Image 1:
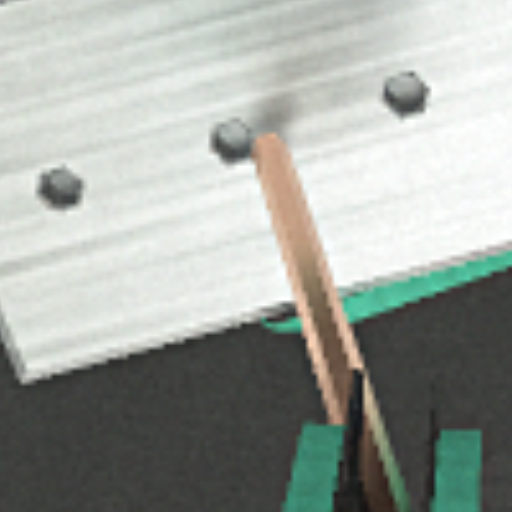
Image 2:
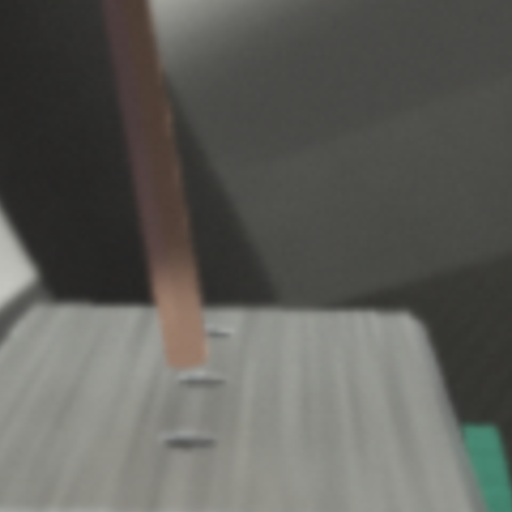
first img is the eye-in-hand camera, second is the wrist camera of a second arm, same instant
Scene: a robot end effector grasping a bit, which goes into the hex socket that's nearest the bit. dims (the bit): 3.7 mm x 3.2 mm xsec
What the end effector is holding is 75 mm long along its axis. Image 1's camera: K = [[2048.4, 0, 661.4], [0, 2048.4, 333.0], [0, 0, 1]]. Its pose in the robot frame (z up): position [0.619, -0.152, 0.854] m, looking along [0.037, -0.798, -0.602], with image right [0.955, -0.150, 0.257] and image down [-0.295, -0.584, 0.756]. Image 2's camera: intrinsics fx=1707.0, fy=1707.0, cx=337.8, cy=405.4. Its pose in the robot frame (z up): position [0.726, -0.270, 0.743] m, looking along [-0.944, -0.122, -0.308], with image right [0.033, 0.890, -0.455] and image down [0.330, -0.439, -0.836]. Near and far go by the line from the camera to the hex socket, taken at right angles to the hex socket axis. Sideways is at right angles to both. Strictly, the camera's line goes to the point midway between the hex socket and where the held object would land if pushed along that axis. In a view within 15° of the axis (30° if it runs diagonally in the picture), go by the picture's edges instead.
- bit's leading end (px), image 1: (269, 148)
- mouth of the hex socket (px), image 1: (232, 143)
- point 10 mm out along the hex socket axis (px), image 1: (221, 176)
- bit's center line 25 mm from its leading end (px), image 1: (305, 262)
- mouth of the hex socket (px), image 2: (200, 379)
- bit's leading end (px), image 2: (188, 361)
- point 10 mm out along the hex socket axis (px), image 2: (201, 259)
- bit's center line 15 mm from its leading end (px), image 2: (158, 183)
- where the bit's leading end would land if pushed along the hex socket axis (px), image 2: (188, 390)
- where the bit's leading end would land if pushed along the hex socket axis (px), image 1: (271, 140)
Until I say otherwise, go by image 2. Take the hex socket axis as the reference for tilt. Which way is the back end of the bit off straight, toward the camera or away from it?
Toward the camera, by 9.7°.
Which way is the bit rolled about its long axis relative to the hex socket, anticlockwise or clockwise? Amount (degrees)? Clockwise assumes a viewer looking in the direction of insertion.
Can't tell exactly from this view: probably between 22.0° clockwise and 11.0° anticlockwise. A closer look or another angle would help.
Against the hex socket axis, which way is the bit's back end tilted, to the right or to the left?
left
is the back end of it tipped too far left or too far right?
left
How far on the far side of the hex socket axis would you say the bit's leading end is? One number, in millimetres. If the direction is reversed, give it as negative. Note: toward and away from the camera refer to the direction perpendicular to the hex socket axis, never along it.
-3.6
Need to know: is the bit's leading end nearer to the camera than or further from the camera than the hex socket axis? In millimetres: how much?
3.6 mm nearer
